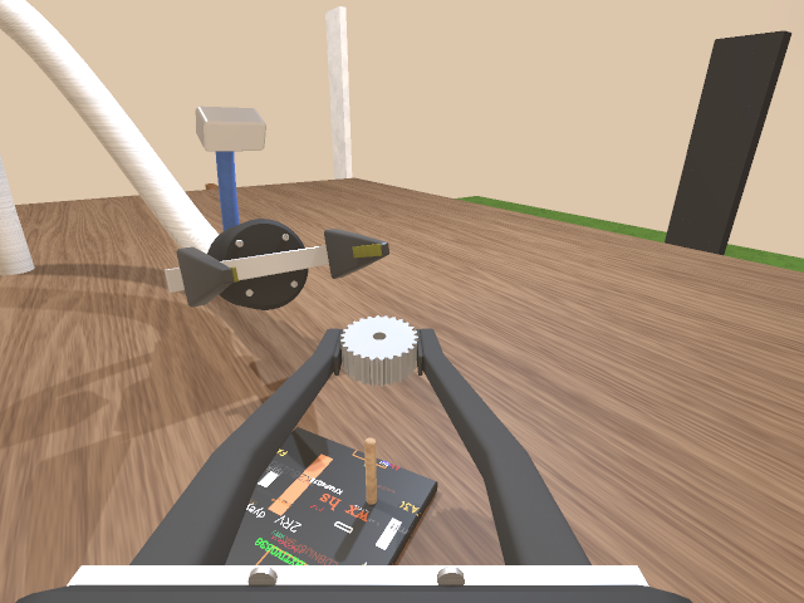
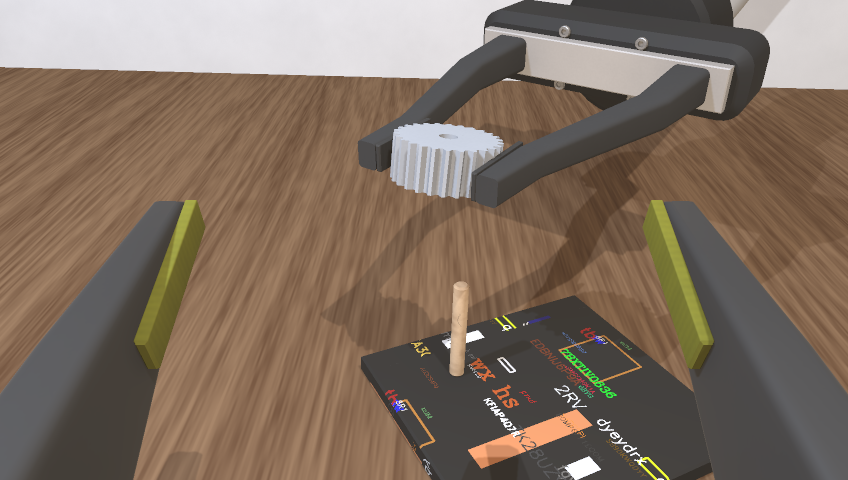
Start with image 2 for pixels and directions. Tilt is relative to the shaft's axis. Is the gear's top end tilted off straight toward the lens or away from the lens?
Away from the lens, 7 degrees.
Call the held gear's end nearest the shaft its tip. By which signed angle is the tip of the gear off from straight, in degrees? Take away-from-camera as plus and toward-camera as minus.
-7°
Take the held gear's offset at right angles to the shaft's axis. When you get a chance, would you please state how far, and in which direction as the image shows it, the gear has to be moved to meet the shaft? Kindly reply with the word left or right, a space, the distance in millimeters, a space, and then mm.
right 7.3 mm
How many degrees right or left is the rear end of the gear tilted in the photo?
4° right.
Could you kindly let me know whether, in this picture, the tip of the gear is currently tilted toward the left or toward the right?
The tip is tilted toward the left.
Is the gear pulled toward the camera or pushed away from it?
pulled
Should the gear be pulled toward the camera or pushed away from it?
pushed
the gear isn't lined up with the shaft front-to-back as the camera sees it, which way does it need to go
back, away from the camera
